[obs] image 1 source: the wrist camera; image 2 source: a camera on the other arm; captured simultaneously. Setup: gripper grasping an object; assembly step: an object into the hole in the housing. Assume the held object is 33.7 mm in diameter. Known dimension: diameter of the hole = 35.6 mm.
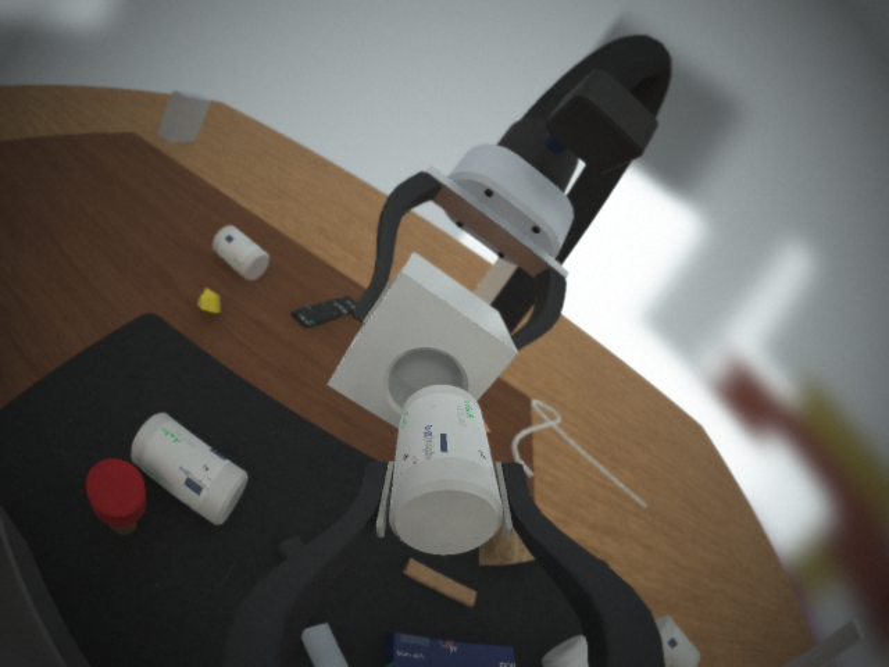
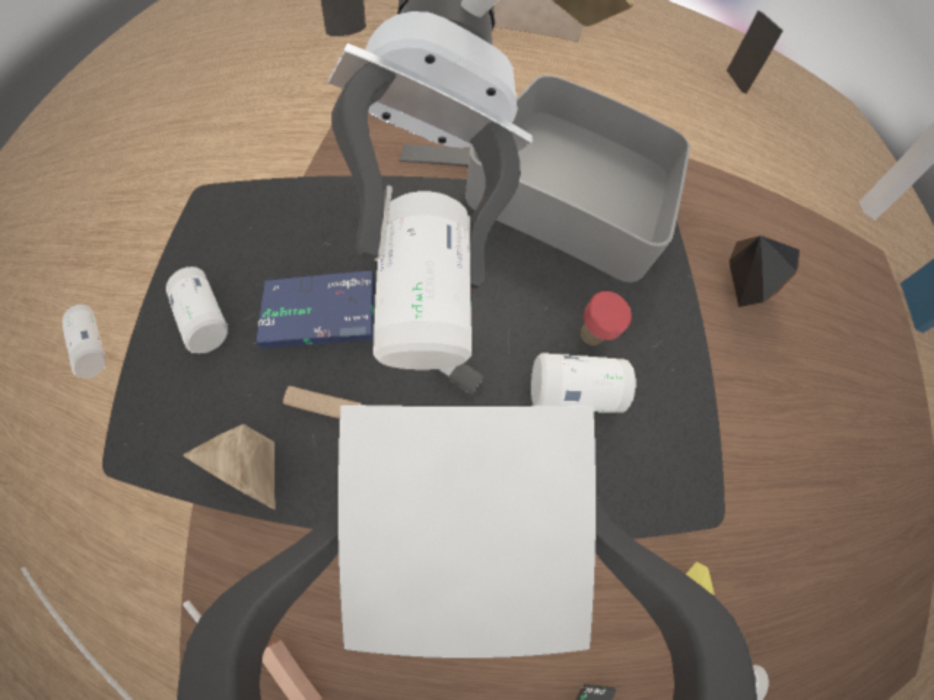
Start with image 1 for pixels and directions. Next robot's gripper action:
Move the object 7.2 mm to the left and 3.6 mm nearer to the camera. Then push it straight in.
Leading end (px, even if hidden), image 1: (440, 417)
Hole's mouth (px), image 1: (425, 387)
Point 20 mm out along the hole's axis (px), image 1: (423, 409)
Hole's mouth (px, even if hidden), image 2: (445, 420)
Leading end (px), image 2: (422, 361)
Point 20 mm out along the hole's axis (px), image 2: (446, 361)
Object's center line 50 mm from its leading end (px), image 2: (424, 233)
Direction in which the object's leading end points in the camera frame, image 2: [0.02, 0.97, -0.24]
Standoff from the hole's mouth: 20.1 mm
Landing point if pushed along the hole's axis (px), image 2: (421, 419)
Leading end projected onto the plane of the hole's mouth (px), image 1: (441, 394)
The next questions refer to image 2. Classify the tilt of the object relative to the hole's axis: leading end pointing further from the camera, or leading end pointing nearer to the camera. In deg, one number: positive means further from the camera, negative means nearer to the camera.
1
